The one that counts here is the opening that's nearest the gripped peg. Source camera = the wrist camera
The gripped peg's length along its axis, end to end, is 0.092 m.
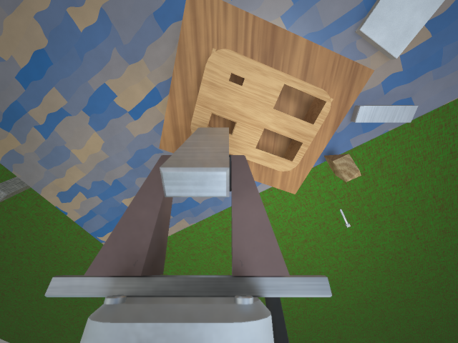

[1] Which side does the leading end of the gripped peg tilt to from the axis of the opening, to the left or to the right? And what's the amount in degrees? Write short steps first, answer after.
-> Leading end at (214,134)
50 mm back along its center line: (207,151)
If it were straight, that would be at (204,154)
The difference has a component of 3.1 px to the right
At about 1.62 px/mm, that's 3.1 / 1.62 = 1.9 mm
Its back end leans asin(1.9 / 50) = 2° that way, so its leading end points to the left
Final answer: left, 2°
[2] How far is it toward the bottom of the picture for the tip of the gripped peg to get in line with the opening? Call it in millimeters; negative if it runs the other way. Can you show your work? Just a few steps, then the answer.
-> Leading end at (214,134), opening at (221,124)
Gap along the axis ≈ 35.3 mm
Pushed straight in, it lands at (218,126)
Its miss has a component of 2.5 px toward the bottom of the picture
Scale that way ≈ 0.96 px/mm
Offset = 2.5 / 0.96 = 2.6 mm
Final answer: -2.6
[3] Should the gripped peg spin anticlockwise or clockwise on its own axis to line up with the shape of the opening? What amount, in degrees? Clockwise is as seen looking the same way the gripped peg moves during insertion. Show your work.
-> Across its leading end, its midline runs from (200,134) to (227,134)
Matched to the opening, that would run from (201,130) to (226,139)
So it's rolled about 20° anticlockwise
Final answer: clockwise, 20°
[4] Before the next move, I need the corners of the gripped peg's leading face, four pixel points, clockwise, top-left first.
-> (200,128), (227,128), (227,140), (201,140)
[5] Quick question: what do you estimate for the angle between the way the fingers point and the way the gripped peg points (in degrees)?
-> 35°
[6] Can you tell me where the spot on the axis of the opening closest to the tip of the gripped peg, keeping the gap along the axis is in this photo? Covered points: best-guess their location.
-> (218,131)
